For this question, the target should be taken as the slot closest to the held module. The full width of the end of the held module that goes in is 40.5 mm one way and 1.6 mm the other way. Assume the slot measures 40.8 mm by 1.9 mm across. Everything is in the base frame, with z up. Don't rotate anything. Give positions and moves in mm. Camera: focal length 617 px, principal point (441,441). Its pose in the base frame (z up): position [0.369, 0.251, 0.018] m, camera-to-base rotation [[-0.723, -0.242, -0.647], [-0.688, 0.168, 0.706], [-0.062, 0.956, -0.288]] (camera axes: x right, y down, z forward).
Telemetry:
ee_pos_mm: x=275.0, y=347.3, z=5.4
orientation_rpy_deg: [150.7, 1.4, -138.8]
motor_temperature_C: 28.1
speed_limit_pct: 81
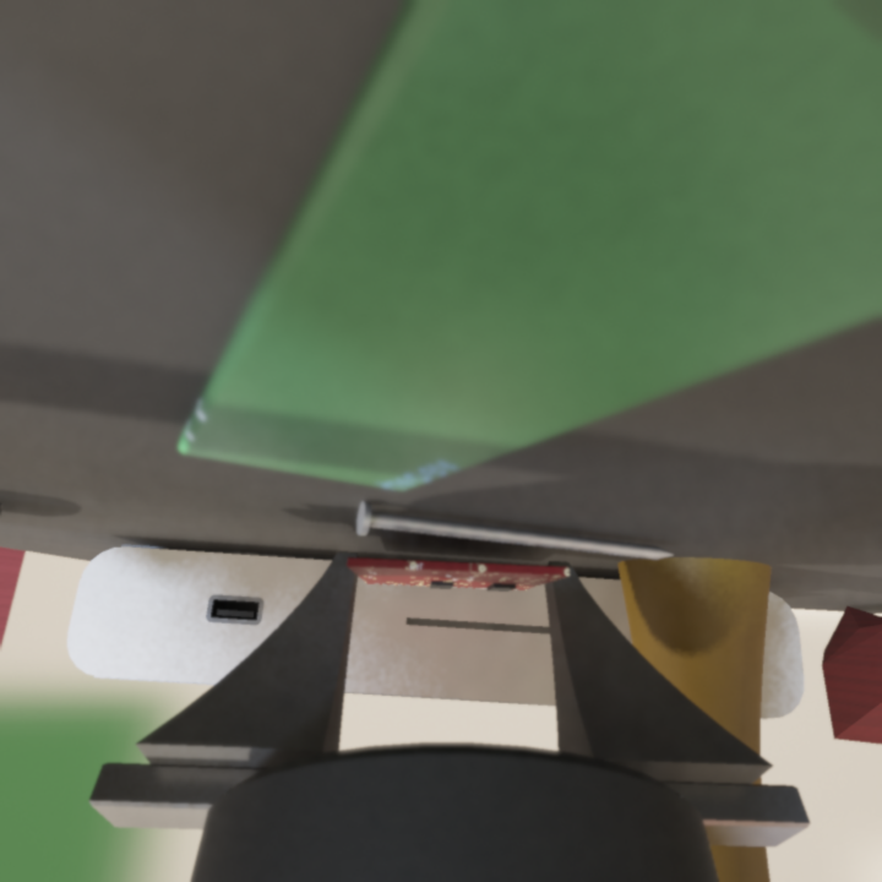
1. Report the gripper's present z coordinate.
5.4 mm
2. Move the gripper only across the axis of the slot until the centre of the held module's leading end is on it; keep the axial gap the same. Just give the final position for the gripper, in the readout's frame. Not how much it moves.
x=266.9, y=340.2, z=15.2
